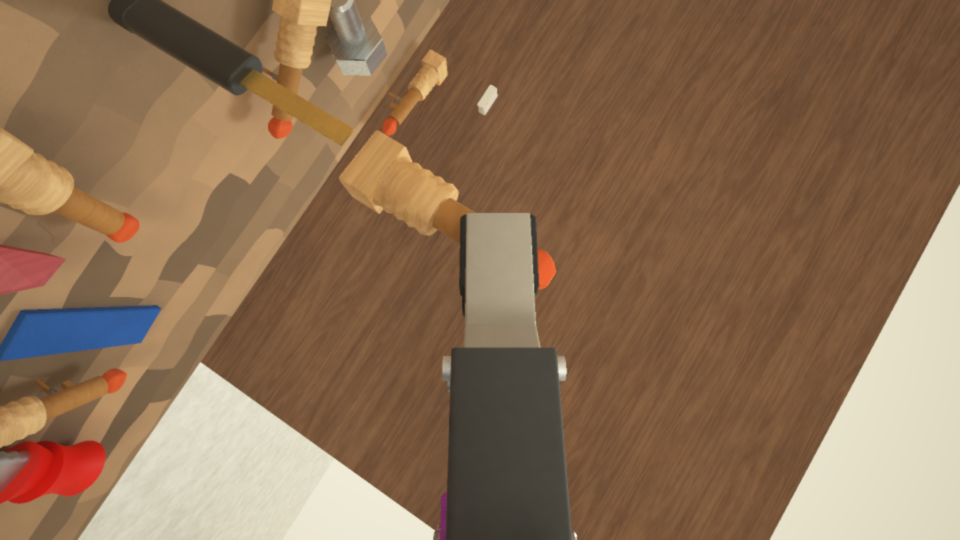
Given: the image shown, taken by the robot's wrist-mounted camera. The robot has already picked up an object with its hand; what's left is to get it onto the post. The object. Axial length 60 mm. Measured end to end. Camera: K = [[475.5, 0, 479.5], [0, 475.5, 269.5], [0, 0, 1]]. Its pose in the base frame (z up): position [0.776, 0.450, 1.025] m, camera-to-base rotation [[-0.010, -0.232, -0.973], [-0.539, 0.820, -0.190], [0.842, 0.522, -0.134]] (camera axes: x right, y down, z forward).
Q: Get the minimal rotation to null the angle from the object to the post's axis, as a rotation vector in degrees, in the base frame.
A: [1, -4, 0]
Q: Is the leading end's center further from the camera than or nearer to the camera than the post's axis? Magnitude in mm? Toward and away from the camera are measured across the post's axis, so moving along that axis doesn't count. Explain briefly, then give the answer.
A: Leading end at [364, 164], post at [347, 137]
Gap along the axis ≈ 6.9 mm
Pushed straight on, it lands at [344, 151]
Its miss has a component of 4.3 px further from the camera
Scale that way ≈ 1.84 px/mm
Offset = 4.3 / 1.84 = 2.3 mm
So: 2.3 mm further
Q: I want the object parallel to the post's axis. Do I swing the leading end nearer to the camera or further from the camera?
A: Nearer
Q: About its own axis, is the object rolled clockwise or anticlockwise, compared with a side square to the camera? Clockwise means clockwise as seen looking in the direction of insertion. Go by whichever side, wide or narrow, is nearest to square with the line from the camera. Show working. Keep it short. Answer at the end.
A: Across its leading end, its midline runs from [345, 188] to [382, 140]
Square to the camera, that would run from [348, 190] to [380, 137]
So it's rolled about 15° clockwise
So: Clockwise
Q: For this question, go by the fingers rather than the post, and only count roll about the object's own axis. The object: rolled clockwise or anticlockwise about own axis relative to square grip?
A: Anticlockwise
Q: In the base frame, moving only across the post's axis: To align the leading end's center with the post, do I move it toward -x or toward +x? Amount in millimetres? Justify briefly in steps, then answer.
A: Move toward the bottom of the picture ≈ -3.9 mm, along [-0.27, 0.96, 0.00]
Move further from the camera ≈ -2.3 mm, along [-0.96, -0.27, 0.00]
x: -3.9 × -0.27 + -2.3 × -0.96 = 3.3 mm
So: 3.3 mm +x
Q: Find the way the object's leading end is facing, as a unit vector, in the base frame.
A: [-0.07, -0.03, -1.00]
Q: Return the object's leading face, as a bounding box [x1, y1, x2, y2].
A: [337, 128, 388, 197]
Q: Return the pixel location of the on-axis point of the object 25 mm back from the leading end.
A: [437, 209]
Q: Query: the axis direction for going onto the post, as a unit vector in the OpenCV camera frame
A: [-0.84, -0.52, 0.13]
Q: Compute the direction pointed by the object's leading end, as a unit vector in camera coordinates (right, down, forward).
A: [-0.83, -0.53, 0.21]
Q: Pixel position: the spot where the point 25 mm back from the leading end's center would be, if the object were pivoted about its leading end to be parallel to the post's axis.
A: [439, 209]
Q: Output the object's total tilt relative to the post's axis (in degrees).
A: 4
